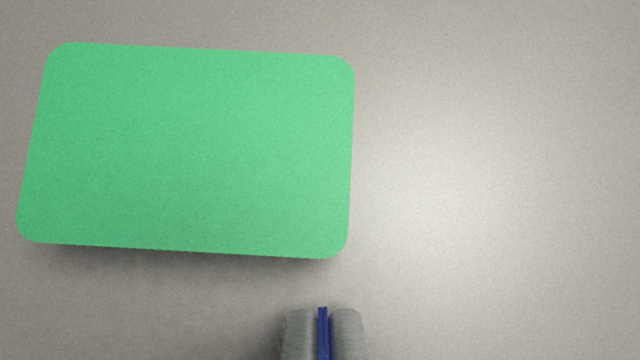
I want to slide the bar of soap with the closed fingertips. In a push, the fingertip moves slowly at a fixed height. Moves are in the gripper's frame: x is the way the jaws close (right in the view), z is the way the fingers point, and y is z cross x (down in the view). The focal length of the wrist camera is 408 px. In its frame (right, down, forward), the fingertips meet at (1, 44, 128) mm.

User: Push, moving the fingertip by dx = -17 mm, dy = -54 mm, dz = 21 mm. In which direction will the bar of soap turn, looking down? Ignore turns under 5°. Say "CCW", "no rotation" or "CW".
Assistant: CCW

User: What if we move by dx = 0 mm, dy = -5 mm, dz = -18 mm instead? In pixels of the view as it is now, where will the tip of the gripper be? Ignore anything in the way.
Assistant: (323, 337)

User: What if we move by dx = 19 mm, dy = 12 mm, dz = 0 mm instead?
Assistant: (382, 353)

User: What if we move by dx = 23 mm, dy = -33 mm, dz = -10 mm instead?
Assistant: (405, 225)

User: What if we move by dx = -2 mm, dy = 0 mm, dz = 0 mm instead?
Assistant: (317, 319)

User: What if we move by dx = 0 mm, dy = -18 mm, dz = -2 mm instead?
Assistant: (321, 267)
